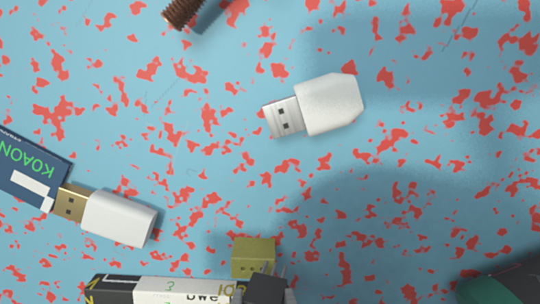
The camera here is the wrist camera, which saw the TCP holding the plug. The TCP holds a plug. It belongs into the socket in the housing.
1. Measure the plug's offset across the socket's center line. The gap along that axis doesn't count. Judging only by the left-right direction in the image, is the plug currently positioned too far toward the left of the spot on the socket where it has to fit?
No

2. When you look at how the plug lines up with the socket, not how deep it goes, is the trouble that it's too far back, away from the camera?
No

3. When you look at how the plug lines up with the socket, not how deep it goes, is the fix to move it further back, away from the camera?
Yes

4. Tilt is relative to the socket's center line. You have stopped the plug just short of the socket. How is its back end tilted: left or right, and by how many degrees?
Left, 14°
